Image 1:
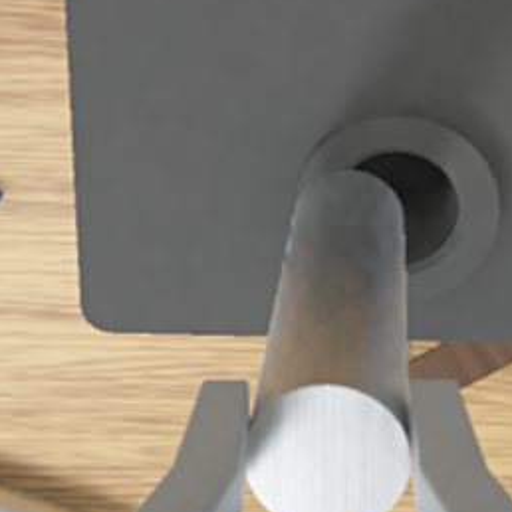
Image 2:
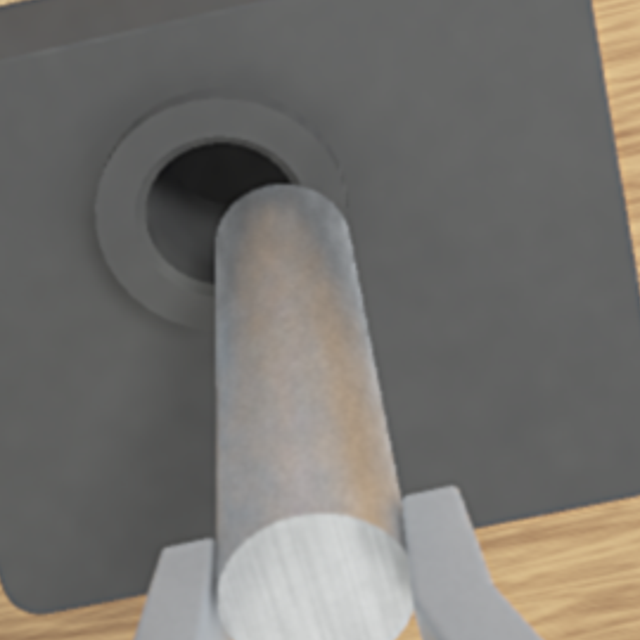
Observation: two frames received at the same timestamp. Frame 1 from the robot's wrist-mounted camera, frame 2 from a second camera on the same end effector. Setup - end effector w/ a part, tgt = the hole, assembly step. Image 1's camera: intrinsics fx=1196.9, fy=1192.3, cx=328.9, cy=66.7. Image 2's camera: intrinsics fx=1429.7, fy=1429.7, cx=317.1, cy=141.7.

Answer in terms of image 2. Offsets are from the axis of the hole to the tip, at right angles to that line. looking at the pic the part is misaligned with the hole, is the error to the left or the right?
to the right

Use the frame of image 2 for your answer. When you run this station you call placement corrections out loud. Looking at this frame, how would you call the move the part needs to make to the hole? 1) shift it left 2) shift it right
1

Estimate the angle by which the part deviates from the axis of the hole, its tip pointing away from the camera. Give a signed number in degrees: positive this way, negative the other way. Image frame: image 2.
-3

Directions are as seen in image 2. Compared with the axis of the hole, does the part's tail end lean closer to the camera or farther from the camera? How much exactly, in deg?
farther, 3°

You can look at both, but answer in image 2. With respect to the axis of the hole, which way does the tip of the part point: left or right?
left

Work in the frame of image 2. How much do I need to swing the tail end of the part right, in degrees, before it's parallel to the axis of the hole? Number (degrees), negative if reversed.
-4
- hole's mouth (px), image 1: (396,212)
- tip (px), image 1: (348,222)
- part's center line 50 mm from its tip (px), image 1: (337,344)
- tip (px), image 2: (282,245)
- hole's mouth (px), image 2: (222,218)
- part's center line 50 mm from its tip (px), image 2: (300,427)
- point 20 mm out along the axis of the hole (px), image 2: (215,270)
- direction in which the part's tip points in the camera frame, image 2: [-0.07, -0.40, 0.92]
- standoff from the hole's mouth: 10.1 mm
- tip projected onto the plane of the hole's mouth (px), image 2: (283,220)
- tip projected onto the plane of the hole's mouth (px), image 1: (348,199)
